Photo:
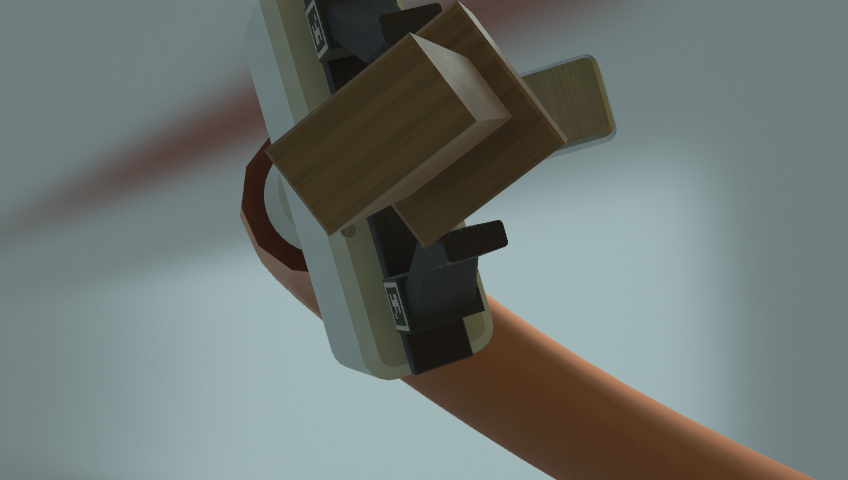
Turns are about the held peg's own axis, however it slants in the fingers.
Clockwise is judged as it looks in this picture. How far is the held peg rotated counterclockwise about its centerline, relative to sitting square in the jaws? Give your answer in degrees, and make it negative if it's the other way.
21
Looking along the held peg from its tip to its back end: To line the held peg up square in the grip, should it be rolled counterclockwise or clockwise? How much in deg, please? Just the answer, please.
Clockwise, 21°
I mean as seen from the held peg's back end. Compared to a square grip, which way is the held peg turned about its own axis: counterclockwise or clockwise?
Clockwise
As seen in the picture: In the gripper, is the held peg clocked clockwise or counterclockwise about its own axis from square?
Counterclockwise
